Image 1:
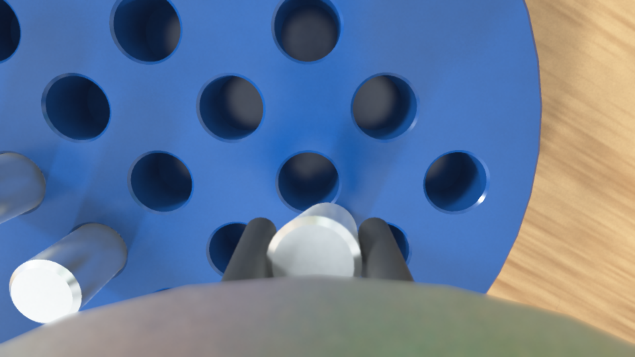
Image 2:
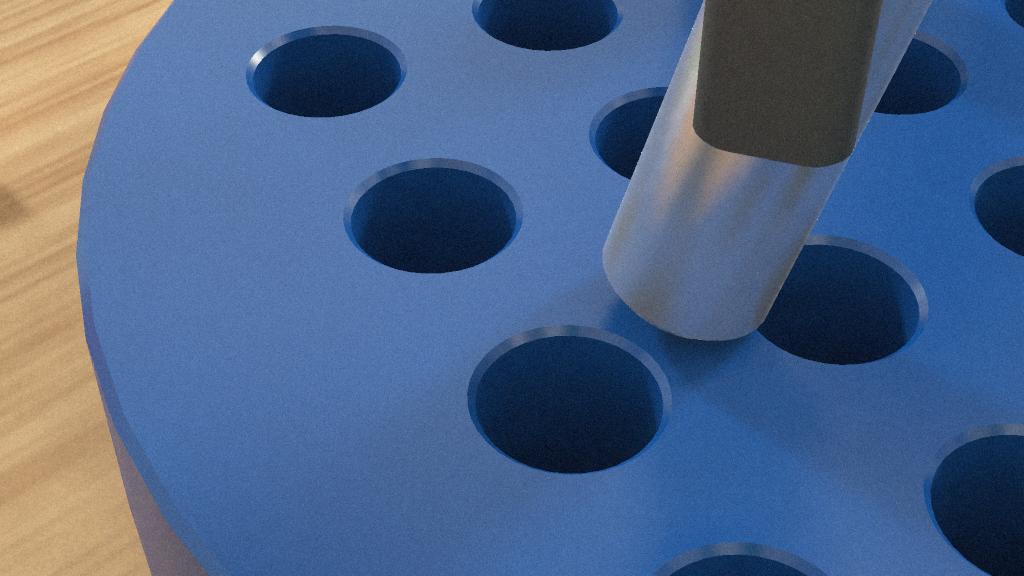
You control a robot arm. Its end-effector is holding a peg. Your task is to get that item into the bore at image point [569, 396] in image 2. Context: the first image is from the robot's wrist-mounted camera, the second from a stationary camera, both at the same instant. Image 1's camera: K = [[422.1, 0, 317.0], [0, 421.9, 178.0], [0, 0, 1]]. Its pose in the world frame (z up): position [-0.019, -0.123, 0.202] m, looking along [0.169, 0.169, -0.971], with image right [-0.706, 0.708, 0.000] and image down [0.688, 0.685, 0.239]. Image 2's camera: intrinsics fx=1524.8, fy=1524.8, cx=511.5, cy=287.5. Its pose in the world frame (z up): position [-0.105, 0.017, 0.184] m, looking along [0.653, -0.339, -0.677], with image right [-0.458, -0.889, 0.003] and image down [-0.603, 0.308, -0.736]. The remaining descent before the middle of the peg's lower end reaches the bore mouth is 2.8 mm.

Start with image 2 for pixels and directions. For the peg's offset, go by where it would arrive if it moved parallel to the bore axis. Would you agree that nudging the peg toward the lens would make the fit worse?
No
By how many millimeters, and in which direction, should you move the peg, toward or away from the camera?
20.0 mm toward the camera
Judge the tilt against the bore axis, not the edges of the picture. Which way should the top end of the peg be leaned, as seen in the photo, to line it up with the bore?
Left
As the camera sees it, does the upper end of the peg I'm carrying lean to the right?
Yes
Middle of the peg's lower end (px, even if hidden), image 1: (327, 232)
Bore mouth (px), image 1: (380, 251)
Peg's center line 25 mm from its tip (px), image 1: (323, 241)
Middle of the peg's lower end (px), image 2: (681, 286)
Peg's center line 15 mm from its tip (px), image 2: (719, 206)
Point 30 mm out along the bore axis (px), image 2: (576, 222)
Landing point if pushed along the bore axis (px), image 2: (680, 301)
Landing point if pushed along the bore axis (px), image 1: (326, 229)
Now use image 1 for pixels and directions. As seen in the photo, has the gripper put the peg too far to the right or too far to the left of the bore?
It has put it too far to the left.
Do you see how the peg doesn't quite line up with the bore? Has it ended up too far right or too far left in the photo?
It's ended up too far left.
